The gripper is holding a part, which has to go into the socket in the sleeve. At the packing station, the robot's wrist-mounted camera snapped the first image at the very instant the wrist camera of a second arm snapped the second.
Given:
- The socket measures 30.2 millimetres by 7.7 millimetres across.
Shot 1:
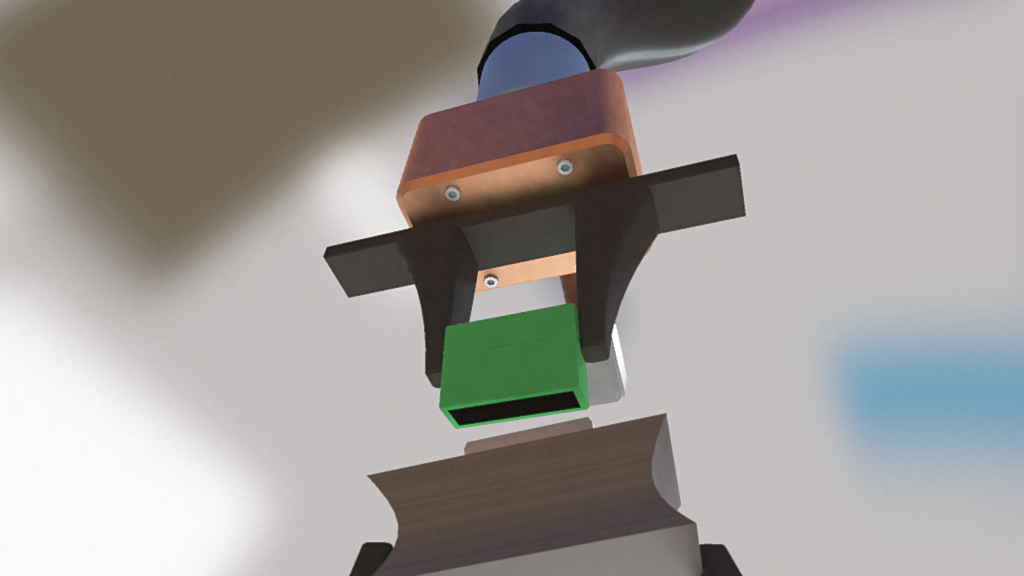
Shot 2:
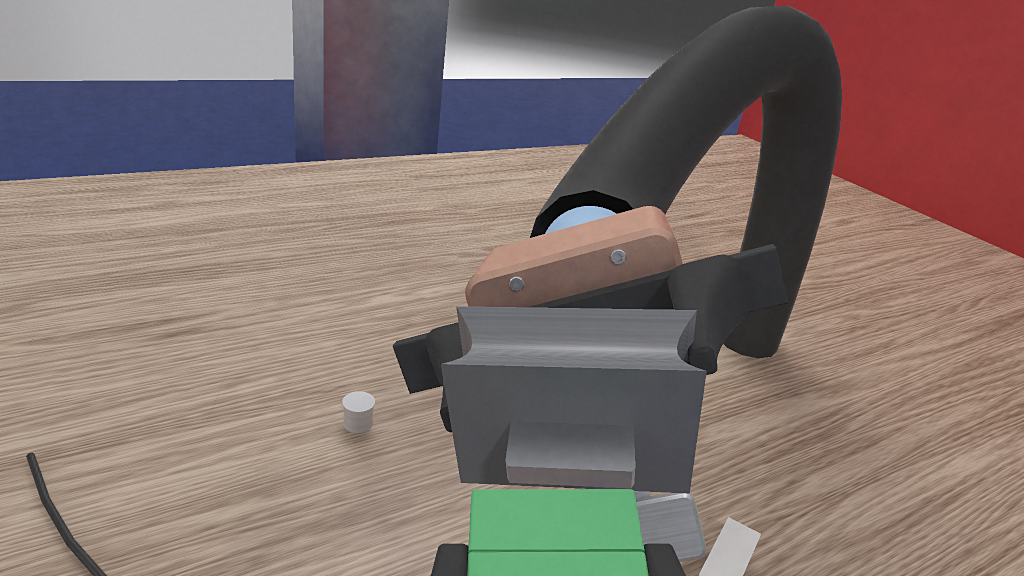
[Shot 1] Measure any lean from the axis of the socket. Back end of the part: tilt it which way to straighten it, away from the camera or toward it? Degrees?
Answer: Away from the camera, 2°
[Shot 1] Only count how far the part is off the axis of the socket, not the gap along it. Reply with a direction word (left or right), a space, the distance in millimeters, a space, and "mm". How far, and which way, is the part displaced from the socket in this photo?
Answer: right 3.6 mm
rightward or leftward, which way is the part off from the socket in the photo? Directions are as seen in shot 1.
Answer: rightward
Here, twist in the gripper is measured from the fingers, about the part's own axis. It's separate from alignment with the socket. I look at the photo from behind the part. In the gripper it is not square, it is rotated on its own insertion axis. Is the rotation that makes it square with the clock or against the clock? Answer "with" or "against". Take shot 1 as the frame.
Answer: with
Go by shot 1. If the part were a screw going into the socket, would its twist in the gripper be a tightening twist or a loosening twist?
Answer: It would be a loosening twist of 15 degrees.
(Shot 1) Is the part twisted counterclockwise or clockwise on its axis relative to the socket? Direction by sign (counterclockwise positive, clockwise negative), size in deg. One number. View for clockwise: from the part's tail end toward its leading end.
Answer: -4
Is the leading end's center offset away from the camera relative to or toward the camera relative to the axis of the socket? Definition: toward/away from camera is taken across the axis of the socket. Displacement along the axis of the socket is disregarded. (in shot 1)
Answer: toward
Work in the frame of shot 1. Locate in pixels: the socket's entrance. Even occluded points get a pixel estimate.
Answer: (513, 408)
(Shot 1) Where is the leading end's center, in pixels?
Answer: (529, 435)
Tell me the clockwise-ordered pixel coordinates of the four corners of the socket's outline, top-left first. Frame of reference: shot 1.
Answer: (447, 410), (573, 390), (581, 407), (459, 425)
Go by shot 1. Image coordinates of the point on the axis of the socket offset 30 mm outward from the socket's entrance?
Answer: (512, 537)
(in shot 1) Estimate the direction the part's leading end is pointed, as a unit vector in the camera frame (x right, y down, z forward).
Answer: [-0.09, -0.75, 0.66]
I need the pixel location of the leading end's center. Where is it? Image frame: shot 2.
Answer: (569, 477)
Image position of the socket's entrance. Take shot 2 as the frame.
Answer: (552, 504)
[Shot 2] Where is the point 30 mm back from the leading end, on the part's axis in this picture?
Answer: (574, 381)
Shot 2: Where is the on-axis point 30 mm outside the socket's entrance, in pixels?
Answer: (546, 400)
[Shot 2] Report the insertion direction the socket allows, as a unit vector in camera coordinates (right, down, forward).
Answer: [0.00, 0.60, -0.80]
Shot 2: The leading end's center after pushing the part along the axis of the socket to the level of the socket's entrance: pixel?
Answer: (572, 510)
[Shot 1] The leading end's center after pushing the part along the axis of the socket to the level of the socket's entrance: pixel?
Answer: (529, 402)
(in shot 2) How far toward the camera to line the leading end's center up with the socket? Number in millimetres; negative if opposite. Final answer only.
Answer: +2.2
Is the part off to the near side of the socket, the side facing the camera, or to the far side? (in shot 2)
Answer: far
